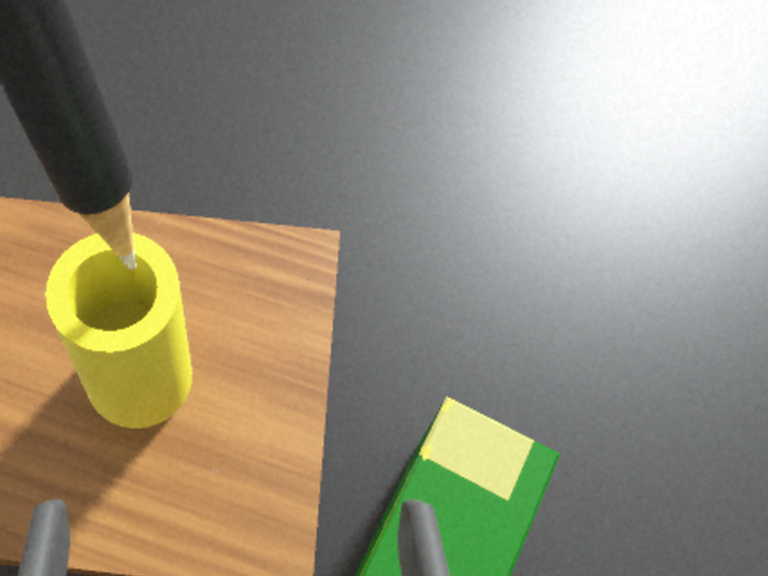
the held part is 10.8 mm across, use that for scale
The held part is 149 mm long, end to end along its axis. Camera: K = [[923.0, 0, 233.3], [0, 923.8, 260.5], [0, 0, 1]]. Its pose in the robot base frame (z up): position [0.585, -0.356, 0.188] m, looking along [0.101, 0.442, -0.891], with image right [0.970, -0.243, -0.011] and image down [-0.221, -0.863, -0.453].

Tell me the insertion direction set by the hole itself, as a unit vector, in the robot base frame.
[0.00, 0.00, -1.00]
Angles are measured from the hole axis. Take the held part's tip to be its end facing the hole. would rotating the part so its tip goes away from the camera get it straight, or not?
yes
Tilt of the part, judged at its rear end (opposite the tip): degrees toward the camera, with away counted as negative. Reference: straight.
-6°
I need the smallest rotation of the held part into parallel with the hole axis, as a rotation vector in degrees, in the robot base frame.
[6, 6, 0]
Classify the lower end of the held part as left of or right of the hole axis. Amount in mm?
4.0 mm right
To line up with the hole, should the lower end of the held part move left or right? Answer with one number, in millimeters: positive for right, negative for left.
-4.0
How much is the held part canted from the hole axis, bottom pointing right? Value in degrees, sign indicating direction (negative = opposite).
6
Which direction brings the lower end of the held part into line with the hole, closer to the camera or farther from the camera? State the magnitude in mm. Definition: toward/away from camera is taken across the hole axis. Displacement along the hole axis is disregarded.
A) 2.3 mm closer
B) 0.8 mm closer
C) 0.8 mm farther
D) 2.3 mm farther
B
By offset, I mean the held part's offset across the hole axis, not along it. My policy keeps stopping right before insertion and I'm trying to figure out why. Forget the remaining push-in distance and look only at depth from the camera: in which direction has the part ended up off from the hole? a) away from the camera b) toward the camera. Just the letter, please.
a
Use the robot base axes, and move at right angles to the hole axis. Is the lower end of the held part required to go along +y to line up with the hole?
no
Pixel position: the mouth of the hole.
[112, 289]
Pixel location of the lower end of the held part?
[132, 266]
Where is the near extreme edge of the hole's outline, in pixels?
[123, 329]
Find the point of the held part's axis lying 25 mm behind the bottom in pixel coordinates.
[91, 175]
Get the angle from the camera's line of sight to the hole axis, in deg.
26
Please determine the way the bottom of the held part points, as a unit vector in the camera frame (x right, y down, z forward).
[0.13, 0.51, 0.85]
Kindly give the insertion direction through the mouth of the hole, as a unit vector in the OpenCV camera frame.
[0.01, 0.45, 0.89]
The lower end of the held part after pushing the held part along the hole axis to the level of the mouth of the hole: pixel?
[135, 278]
